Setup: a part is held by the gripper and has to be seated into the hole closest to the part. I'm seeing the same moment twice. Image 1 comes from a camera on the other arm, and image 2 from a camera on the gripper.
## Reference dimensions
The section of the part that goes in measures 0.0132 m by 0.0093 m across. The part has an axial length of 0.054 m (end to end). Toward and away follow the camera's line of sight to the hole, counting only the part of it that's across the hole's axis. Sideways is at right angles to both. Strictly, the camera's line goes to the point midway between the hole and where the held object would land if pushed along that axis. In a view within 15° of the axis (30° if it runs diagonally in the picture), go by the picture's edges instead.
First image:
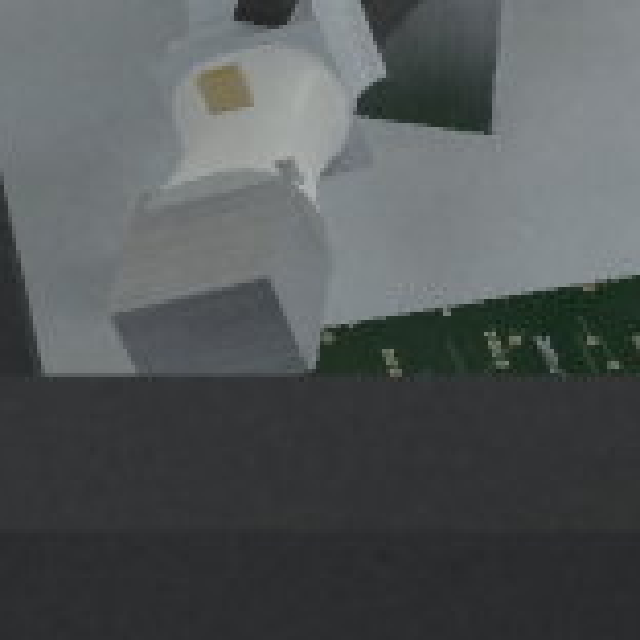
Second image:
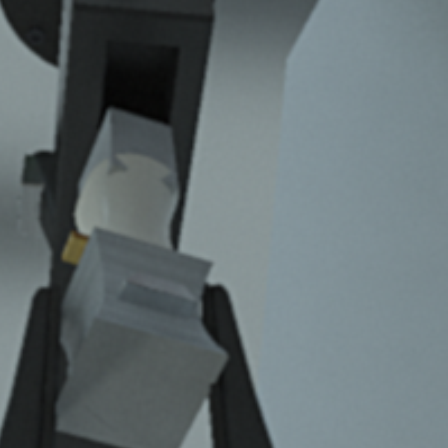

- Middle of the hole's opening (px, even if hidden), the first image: [143, 501]
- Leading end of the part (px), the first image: [210, 343]
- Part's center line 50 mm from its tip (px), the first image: [278, 43]
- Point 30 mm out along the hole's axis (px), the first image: [210, 267]
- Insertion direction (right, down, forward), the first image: [0.00, 0.64, -0.77]
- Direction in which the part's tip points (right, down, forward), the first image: [0.03, 0.63, -0.78]
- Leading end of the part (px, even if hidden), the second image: [124, 154]
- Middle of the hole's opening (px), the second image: [139, 89]
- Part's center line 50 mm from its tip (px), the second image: [134, 370]
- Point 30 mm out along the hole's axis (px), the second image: [142, 190]
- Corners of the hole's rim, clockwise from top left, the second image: [108, 41], [180, 48], [168, 134], [99, 128]
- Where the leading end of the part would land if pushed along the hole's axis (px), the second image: [124, 102]
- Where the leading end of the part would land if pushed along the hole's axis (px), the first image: [174, 478]
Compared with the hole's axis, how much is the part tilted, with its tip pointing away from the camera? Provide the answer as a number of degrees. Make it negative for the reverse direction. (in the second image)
+2
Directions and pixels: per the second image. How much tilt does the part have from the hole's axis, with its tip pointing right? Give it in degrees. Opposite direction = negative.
-1
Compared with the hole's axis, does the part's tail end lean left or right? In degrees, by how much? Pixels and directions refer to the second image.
Right, 1°
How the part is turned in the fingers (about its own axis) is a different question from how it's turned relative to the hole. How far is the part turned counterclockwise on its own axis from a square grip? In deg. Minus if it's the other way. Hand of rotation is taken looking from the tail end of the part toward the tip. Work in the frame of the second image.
-21
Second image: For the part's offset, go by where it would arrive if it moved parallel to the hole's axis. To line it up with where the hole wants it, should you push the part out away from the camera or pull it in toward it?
Pull in
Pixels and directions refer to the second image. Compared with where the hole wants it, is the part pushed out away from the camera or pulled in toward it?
Pushed out
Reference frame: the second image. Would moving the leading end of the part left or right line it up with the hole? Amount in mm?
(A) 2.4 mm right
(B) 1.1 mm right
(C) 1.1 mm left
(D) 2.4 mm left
A
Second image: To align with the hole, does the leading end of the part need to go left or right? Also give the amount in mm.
Right, 2.4 mm
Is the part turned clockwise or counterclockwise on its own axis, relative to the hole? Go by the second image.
Clockwise
